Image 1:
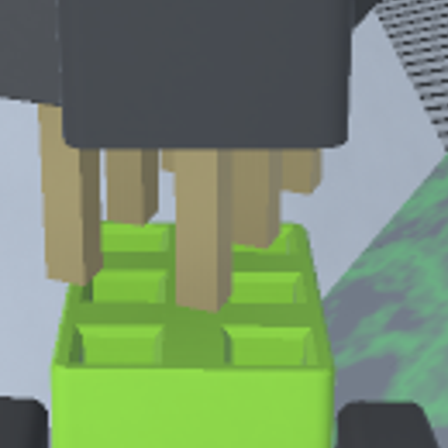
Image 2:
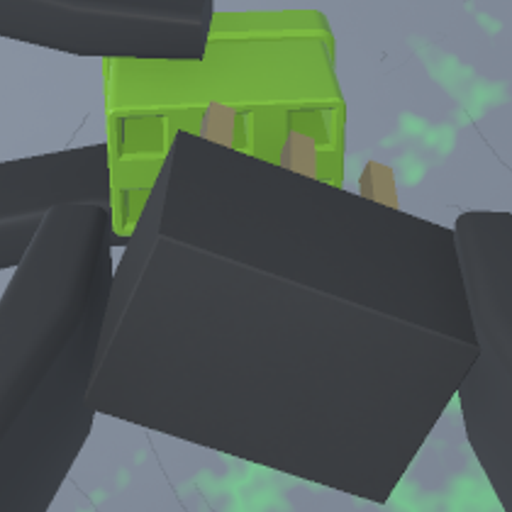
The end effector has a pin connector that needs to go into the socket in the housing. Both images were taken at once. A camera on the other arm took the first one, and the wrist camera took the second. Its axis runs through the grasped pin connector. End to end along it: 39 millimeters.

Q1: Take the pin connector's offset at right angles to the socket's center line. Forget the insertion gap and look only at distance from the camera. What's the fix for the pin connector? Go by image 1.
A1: Move it toward the camera.
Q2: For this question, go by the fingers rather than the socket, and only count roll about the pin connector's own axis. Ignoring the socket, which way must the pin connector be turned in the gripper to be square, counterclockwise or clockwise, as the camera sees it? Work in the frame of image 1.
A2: It must be turned counterclockwise in the gripper.
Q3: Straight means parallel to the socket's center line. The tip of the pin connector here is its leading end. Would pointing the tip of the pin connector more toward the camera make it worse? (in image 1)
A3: No
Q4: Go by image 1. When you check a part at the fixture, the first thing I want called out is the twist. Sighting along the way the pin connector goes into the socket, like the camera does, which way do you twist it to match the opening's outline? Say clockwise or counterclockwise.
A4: counterclockwise
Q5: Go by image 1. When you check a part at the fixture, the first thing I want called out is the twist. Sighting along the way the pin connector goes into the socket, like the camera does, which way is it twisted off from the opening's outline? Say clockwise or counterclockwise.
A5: clockwise
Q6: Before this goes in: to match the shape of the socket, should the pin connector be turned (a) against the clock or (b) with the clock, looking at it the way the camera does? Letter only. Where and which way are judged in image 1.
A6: a
